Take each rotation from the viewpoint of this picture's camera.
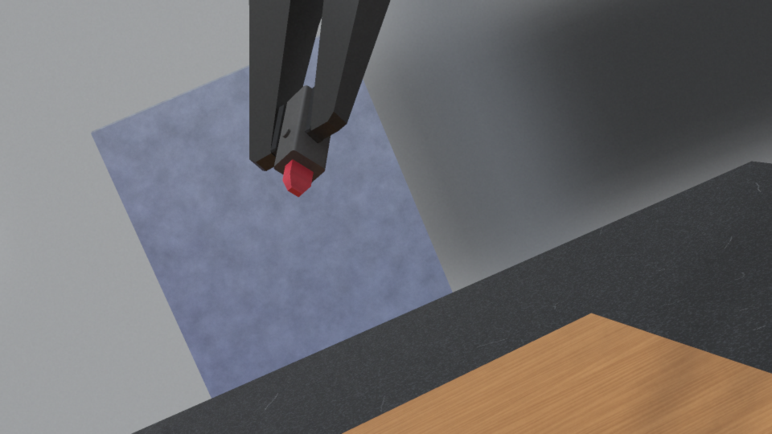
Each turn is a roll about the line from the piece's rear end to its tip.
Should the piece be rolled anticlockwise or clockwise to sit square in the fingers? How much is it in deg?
12 degrees clockwise
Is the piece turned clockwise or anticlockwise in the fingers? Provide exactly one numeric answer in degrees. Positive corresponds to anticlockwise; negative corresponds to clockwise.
+12
